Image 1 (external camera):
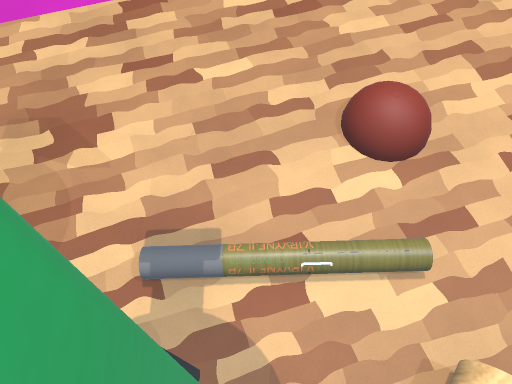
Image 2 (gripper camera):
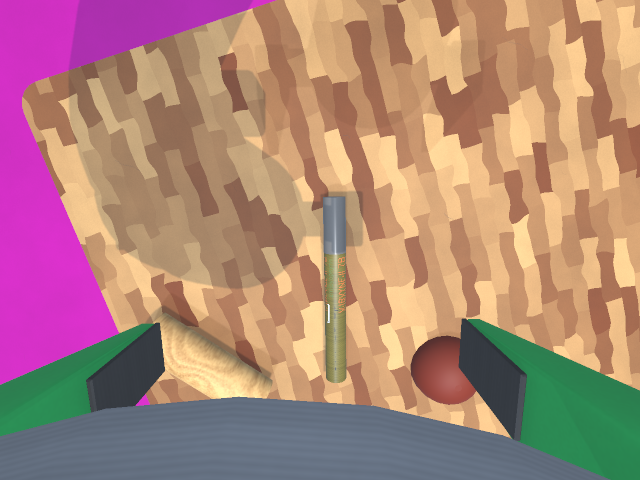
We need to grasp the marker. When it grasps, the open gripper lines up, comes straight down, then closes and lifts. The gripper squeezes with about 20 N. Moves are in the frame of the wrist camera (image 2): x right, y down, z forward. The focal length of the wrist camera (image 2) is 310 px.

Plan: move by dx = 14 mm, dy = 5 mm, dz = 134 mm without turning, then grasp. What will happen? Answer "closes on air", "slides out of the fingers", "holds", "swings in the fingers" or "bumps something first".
holds

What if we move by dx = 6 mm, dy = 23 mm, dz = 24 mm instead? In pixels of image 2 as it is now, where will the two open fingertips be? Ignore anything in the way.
(209, 382) and (448, 379)

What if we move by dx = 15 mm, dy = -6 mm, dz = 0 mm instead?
(210, 327) and (507, 323)

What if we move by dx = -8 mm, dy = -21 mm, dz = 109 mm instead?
(233, 259) and (374, 257)

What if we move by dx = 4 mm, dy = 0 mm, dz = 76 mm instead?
(238, 300) and (406, 298)
